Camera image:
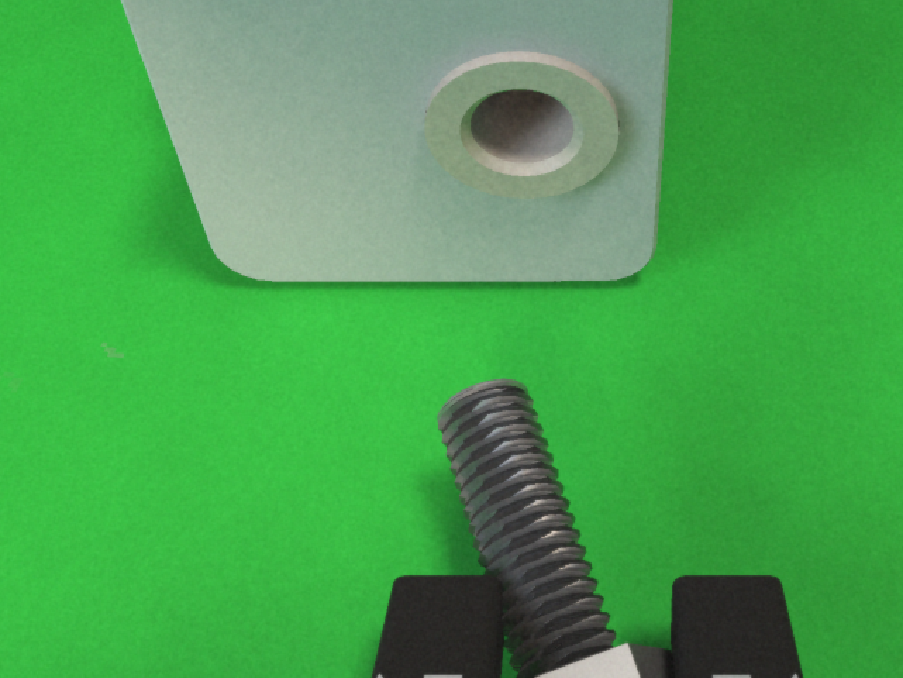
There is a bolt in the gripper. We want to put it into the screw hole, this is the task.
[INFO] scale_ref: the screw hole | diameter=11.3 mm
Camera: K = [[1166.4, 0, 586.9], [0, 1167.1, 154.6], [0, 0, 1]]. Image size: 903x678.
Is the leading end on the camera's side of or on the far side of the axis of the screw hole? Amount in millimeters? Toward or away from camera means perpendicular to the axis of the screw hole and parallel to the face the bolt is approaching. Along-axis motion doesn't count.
far side, 13.5 mm
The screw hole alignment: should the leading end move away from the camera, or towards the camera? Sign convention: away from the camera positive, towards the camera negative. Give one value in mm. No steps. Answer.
-13.5
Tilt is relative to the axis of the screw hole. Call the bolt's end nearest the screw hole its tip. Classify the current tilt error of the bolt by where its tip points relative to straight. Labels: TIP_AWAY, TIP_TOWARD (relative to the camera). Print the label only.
TIP_TOWARD
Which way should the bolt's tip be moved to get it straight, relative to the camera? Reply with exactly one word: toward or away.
away
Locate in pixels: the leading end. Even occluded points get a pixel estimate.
(482, 403)
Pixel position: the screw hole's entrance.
(521, 134)
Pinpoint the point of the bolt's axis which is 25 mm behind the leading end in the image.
(562, 647)
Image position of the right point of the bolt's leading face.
(526, 390)
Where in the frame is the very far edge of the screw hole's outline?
(519, 169)
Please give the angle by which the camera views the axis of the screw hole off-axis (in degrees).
45°
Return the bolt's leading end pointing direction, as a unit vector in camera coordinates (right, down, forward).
[-0.34, -0.75, 0.57]
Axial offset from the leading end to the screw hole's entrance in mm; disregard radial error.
25.3 mm
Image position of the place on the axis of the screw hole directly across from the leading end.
(511, 326)
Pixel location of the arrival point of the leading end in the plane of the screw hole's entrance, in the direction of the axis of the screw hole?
(495, 214)
